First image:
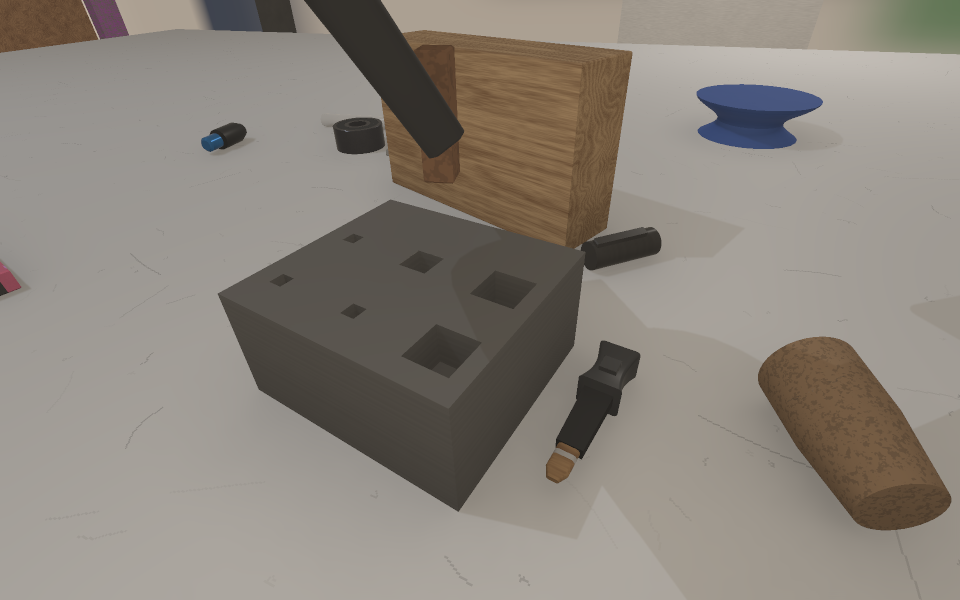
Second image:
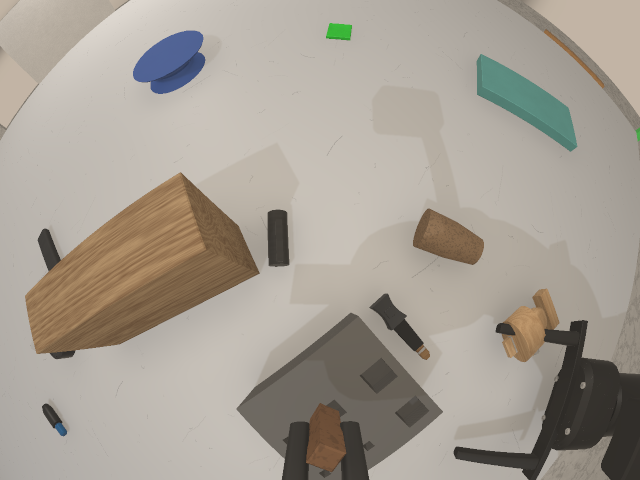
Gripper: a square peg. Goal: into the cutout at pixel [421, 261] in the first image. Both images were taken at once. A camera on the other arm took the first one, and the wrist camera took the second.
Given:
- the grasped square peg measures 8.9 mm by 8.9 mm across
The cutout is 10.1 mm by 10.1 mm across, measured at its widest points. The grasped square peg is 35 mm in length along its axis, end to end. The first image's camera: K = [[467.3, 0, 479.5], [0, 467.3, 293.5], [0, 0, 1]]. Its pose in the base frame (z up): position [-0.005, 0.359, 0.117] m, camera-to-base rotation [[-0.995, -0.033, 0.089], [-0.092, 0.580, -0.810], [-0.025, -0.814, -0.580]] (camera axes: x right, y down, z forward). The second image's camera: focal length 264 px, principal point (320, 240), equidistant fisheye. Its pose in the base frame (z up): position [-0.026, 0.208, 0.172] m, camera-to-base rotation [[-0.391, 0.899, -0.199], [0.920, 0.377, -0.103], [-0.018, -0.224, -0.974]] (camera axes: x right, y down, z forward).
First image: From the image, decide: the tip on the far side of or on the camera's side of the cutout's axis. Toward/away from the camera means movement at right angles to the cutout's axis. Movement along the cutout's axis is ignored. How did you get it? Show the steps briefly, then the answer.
The first image: tip at (442, 177), cutout at (421, 261)
The second image: tip at (324, 414), cutout at (333, 411)
Let g be the gap along the axis, d the offset away from the first image's camera, and s the offset to the right in the first image
s ≈ 8.7 mm
In the first image it looks 24.0 mm out along the axis: 0.86 g + 0.51 d - 0.02 s = 24.0
In the second image it looks -3.7 mm across the axis (right is positive): -0.97 d + 0.25 s = -3.7
Solving: g = 24.5 mm, d = 6.1 mm
Final answer: Far side

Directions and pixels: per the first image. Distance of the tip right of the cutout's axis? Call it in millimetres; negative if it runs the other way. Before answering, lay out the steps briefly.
Tip at (442, 177), cutout at (421, 261)
Gap along the axis ≈ 24.5 mm
Pushed straight in, it lands at (447, 249)
Its miss has a component of 27.1 px right
Scale that way ≈ 3.11 px/mm
Offset = 27.1 / 3.11 = 8.7 mm
Final answer: 8.7

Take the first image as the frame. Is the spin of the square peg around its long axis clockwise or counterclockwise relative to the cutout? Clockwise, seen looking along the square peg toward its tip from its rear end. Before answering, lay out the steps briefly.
Across its tip, its midline runs from (430, 177) to (455, 178)
Matched to the cutout, that would run from (432, 175) to (453, 180)
So it's rolled about 22° counterclockwise
Final answer: Counterclockwise

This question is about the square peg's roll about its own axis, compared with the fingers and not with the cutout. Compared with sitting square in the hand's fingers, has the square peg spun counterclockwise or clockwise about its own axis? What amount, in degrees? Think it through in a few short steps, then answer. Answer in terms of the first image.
Across its tip, its midline runs from (430, 177) to (455, 178)
Square in the fingers, that would run from (429, 179) to (455, 176)
So it's rolled about 28° clockwise
Final answer: Clockwise, 28°
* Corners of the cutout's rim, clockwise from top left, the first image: (399, 264), (419, 250), (444, 258), (424, 273)
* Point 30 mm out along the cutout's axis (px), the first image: (411, 169)
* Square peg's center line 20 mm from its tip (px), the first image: (437, 108)
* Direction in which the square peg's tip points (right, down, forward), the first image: [0.02, 0.80, 0.59]
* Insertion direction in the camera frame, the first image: [0.02, 0.81, 0.58]
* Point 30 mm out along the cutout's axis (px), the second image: (335, 439)
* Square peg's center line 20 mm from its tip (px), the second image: (325, 437)
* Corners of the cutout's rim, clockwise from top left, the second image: (319, 410), (334, 399), (347, 412), (331, 423)
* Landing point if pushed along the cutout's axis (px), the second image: (324, 395)
